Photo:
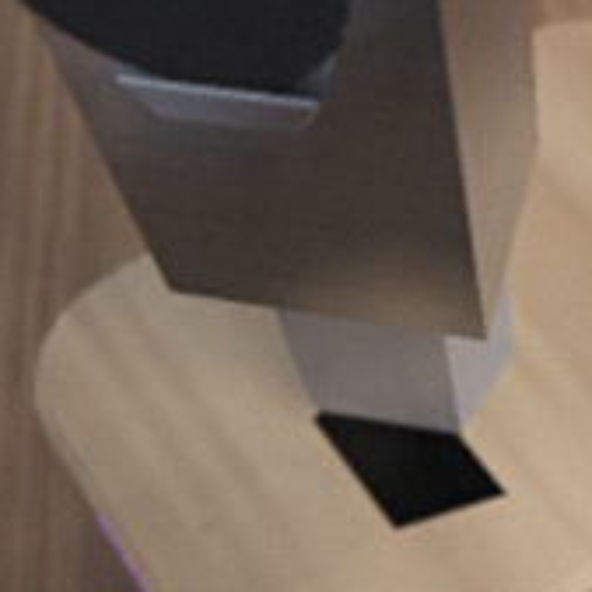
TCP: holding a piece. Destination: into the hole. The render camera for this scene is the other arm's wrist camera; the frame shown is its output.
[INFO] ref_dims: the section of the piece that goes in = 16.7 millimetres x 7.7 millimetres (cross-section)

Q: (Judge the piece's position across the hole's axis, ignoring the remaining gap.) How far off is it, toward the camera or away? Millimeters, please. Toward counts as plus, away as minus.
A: -1.5 mm
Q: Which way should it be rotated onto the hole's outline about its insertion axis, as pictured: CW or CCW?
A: CW
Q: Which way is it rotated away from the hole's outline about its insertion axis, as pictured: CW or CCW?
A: CCW
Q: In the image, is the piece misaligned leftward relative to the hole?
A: No
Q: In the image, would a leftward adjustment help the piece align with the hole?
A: Yes
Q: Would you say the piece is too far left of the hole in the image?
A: No
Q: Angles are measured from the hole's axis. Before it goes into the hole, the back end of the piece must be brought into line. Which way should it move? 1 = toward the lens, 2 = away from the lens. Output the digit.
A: 2
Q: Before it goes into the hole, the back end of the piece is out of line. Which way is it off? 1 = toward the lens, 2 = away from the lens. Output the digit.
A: 1
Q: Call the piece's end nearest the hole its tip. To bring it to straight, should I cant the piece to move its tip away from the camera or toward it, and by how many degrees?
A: Tip toward the camera, 2.1°
